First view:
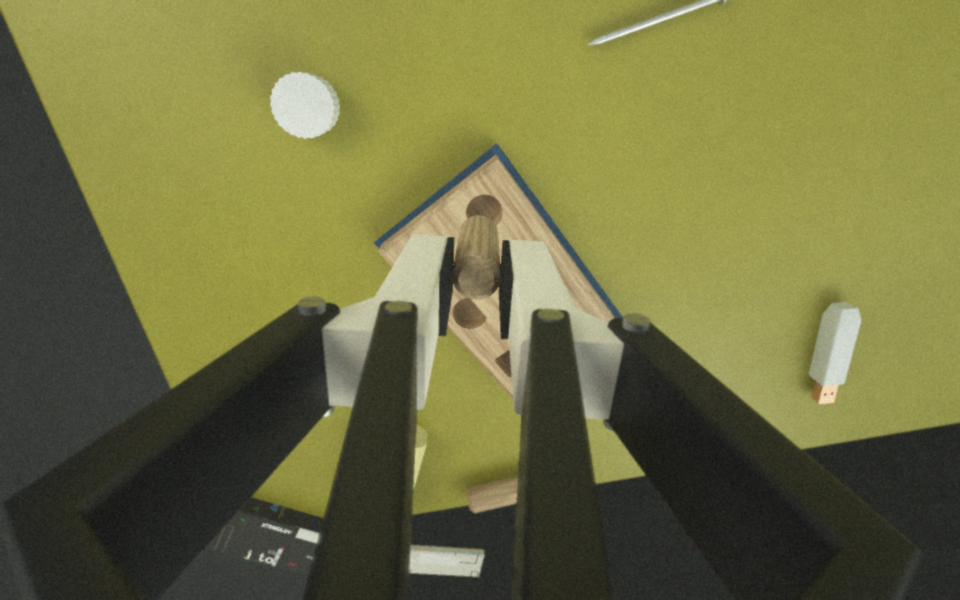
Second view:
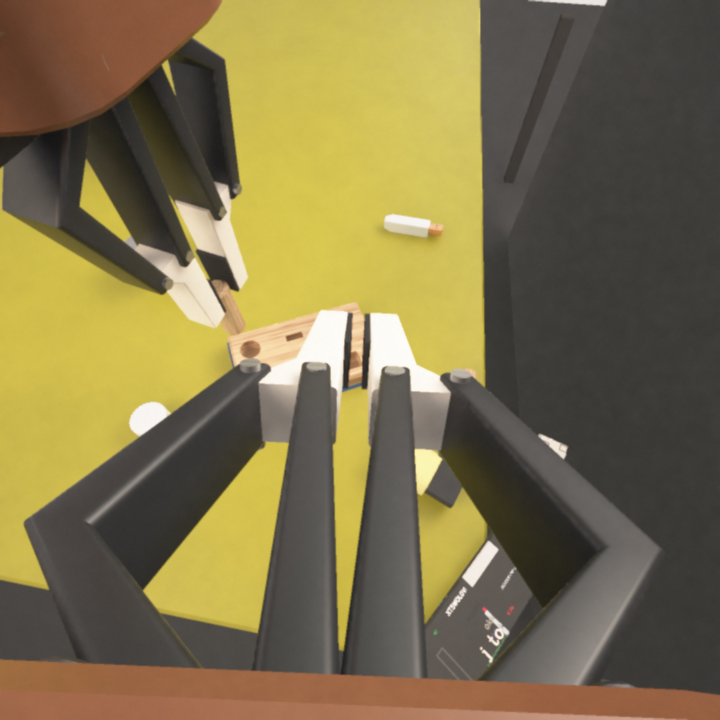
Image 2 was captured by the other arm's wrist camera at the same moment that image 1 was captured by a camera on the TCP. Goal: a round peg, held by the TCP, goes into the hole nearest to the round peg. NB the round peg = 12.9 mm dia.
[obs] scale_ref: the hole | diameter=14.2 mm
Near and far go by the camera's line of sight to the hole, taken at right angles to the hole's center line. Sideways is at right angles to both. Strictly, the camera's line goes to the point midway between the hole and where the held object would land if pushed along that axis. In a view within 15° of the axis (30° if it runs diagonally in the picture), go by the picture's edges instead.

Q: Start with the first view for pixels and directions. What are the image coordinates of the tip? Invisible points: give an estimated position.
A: x=478, y=233
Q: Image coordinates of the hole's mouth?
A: x=484, y=212
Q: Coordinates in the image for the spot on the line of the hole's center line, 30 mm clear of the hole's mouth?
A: x=488, y=237
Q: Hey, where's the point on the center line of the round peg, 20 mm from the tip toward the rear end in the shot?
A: x=477, y=253
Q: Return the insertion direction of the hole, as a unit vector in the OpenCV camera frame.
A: [-0.03, -0.43, 0.90]
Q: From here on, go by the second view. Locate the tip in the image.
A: x=235, y=327
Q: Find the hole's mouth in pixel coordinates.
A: x=250, y=349
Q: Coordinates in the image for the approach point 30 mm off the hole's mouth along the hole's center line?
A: x=239, y=324
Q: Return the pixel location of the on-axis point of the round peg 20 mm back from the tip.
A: x=226, y=309
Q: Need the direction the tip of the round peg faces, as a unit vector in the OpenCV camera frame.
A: [-0.02, 0.45, 0.89]
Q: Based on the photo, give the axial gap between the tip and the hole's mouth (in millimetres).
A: 29.6
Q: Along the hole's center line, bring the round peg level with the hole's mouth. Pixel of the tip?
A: x=246, y=352
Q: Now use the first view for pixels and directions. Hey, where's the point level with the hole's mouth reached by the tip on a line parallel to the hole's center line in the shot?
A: x=476, y=209
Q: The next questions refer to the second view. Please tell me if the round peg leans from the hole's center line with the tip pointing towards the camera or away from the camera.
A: away
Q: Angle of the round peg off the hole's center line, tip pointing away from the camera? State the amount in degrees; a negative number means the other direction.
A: +2
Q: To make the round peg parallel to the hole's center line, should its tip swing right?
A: no
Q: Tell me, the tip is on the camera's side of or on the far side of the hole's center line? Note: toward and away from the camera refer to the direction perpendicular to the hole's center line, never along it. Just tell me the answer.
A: camera's side
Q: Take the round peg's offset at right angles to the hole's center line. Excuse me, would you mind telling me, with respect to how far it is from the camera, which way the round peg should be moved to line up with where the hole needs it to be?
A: Farther from the camera
